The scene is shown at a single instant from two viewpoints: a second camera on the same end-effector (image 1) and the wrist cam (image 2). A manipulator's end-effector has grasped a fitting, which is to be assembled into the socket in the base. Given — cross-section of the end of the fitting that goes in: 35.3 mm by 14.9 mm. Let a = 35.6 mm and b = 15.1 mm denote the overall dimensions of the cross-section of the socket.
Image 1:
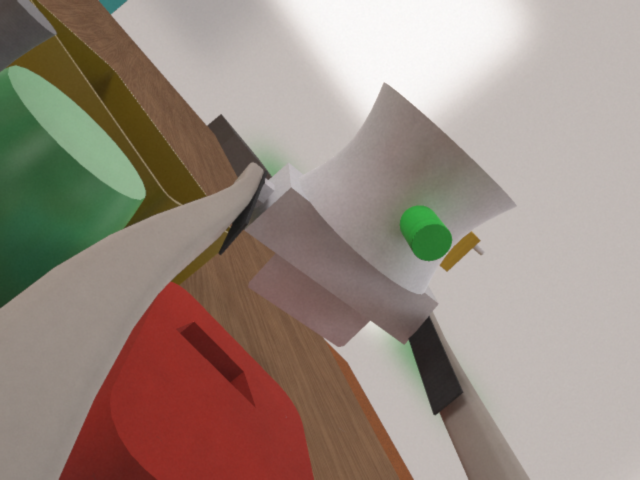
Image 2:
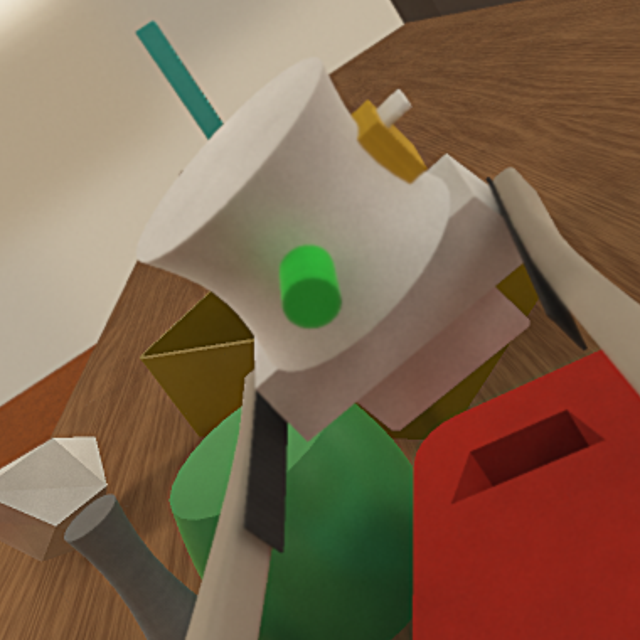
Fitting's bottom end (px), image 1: [293, 304]
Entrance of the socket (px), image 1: [218, 358]
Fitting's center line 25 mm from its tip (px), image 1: [350, 246]
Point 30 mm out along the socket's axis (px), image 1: [292, 297]
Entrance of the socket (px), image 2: [521, 451]
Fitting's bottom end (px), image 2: [454, 358]
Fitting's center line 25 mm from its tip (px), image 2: [371, 285]
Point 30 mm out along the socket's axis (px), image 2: [452, 344]
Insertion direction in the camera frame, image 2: [0.54, 0.81, 0.21]
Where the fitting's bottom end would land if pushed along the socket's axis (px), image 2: [524, 467]
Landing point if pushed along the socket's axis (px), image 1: [217, 366]
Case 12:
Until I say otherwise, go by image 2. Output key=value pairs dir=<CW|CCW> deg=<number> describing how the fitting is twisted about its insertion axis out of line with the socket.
dir=CCW deg=6
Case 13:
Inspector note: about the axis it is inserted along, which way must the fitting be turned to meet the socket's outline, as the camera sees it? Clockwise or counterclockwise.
clockwise
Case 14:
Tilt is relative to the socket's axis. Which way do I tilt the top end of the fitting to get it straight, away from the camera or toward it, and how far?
Away from the camera, 9 degrees
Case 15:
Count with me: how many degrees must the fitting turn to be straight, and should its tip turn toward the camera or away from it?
9 degrees, toward the camera.
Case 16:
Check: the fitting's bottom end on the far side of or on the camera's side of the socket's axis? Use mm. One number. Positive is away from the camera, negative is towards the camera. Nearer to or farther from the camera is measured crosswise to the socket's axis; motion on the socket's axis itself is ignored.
-5.5
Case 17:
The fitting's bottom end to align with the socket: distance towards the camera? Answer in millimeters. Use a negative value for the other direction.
-5.5
